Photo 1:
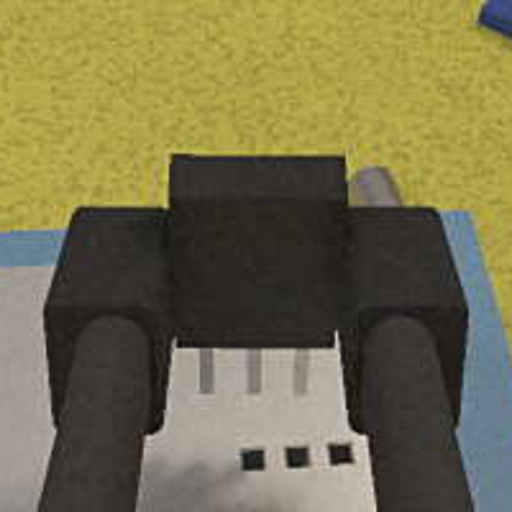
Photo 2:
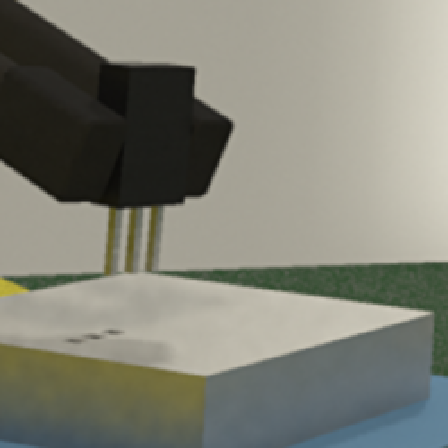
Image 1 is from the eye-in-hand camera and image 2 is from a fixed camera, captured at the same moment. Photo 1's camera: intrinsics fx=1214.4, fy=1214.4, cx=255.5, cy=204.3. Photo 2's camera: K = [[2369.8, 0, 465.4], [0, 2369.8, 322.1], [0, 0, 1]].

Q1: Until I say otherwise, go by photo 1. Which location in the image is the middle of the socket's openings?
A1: [297, 456]
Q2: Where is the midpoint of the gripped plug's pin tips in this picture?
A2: [253, 388]
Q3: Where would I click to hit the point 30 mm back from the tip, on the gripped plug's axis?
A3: [257, 199]
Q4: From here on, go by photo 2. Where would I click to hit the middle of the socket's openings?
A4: [94, 336]
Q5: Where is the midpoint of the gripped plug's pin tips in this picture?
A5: [131, 273]
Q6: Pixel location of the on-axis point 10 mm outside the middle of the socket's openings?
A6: [96, 273]
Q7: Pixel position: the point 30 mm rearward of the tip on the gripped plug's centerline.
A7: [147, 84]
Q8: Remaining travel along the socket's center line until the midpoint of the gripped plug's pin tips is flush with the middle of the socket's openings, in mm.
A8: 10 mm
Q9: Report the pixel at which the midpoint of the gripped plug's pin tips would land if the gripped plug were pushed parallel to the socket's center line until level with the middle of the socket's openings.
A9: [129, 334]
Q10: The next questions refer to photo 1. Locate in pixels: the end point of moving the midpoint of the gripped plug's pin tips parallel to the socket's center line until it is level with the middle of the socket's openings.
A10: [249, 435]
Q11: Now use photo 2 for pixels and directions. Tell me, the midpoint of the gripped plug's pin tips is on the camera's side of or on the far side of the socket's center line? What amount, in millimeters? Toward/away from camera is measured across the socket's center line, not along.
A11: far side, 3 mm
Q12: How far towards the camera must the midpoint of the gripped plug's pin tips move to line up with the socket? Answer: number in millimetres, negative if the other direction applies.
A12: +3
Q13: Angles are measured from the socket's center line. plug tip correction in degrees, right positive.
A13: 2.9
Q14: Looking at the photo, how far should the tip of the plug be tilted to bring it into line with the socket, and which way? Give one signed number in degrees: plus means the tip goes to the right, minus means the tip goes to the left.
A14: 2.9°
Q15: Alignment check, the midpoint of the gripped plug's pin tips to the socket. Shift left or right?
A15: left
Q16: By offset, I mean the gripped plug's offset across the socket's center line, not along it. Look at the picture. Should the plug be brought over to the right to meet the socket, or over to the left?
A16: left
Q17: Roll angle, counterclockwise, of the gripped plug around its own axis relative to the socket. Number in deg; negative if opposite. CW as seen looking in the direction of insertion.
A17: -5.6
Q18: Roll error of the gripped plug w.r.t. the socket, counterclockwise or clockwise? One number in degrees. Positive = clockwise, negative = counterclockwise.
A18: +5.6
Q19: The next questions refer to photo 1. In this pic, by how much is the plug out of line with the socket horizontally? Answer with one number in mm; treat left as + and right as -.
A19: +6 mm
